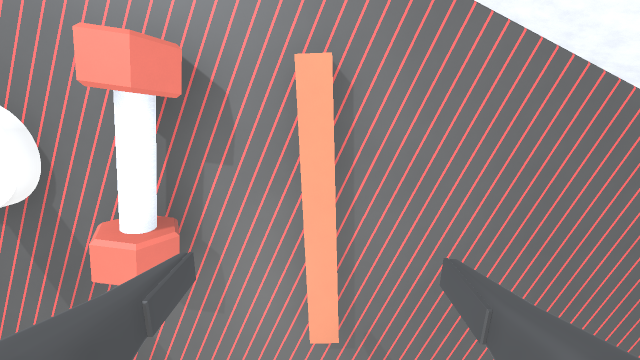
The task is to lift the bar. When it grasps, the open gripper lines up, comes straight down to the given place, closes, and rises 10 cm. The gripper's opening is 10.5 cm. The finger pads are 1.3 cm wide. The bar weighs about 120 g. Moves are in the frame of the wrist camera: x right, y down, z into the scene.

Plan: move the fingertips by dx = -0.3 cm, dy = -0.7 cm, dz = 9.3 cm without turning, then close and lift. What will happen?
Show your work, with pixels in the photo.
Open fingertips: (247, 218) and (383, 221)
Their height above the table: 2.5 cm
Way in: clear.
Between the pads: nothing. They close 0.4 cm short of it.
Answer: The fingers miss it, and close on air.

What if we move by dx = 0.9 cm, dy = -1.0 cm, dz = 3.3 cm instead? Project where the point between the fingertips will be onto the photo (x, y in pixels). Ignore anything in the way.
(335, 231)

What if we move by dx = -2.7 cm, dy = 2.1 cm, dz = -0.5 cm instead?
(253, 323)

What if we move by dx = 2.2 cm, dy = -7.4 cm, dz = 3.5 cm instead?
(357, 115)

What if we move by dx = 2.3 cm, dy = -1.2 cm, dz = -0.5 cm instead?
(374, 243)

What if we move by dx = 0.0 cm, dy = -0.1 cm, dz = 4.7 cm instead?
(318, 242)

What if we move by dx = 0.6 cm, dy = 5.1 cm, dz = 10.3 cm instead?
(326, 289)

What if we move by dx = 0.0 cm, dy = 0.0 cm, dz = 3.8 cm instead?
(318, 246)

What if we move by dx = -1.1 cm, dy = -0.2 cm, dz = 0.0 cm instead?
(293, 263)
